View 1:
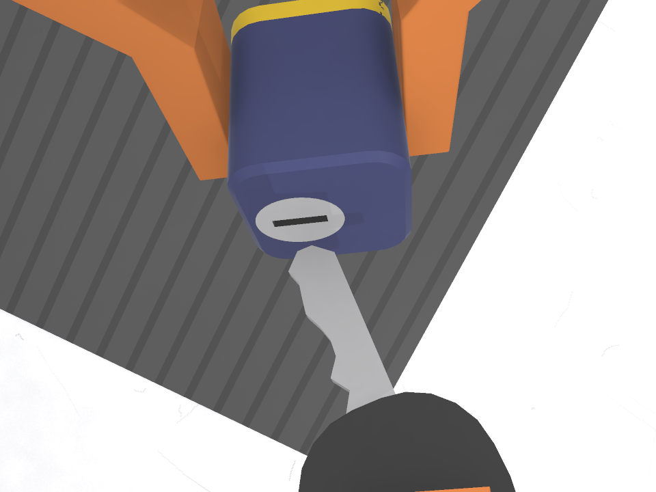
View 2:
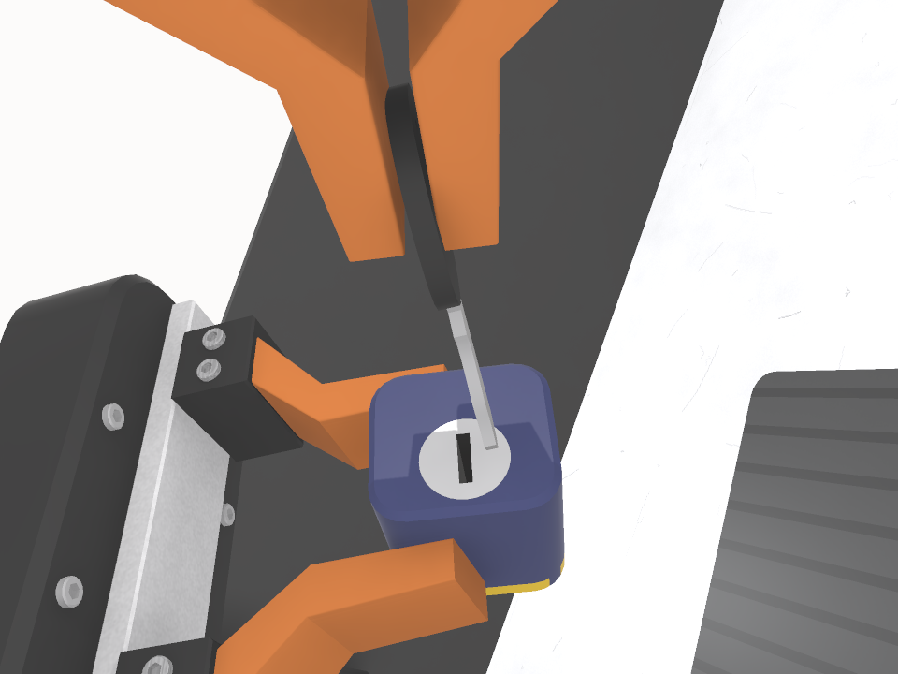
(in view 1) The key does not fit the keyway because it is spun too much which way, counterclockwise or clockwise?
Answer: counterclockwise

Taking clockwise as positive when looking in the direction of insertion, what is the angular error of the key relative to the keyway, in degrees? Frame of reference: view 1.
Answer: -4°

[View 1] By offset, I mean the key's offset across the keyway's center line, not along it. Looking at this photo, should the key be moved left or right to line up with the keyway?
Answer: It should be moved left.

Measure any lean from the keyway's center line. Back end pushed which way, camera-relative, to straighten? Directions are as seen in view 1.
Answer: Away from the camera.

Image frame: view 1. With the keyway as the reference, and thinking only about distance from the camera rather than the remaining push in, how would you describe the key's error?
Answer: Further from the camera than the target

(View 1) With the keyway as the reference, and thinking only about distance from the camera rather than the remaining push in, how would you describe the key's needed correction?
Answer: Closer to the camera

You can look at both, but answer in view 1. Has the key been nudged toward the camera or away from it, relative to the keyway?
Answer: Away from it

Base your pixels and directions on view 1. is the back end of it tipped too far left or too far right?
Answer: right

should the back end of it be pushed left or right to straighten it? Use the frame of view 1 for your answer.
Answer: left

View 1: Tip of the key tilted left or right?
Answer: Left

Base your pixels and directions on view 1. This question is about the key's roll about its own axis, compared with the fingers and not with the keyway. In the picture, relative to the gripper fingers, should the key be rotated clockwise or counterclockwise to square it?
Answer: It should be rotated clockwise.

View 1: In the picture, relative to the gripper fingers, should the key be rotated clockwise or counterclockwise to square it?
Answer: It should be rotated clockwise.
